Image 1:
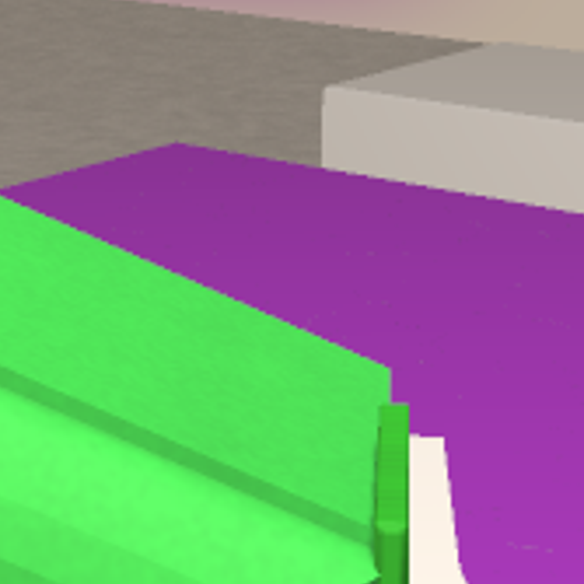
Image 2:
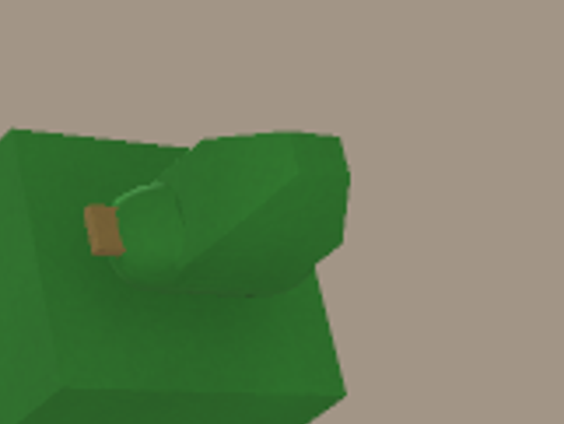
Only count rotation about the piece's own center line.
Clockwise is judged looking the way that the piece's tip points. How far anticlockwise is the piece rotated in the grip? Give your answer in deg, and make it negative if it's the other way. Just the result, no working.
-24
